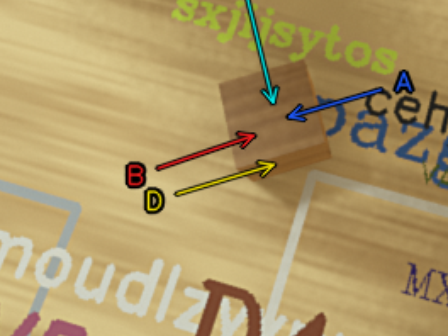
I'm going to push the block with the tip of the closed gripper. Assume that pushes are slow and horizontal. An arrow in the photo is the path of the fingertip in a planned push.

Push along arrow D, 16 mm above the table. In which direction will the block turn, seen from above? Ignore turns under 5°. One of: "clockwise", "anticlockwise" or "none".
anticlockwise
